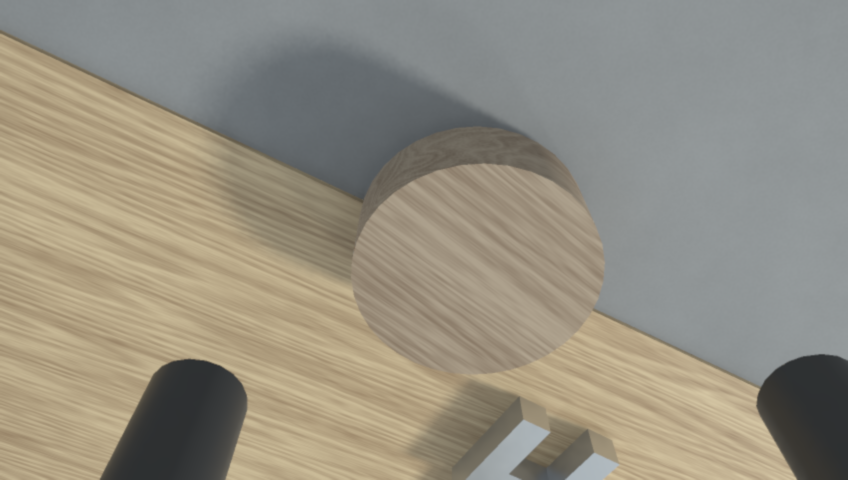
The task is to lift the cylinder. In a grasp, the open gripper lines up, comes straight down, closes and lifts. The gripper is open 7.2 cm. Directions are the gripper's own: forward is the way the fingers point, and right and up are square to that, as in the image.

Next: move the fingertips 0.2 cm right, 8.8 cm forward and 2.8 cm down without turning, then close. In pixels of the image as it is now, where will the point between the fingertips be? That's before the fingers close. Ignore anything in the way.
(473, 241)

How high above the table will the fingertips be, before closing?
1.3 cm

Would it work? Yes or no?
Yes

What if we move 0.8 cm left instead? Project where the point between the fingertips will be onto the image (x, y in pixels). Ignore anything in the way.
(445, 391)
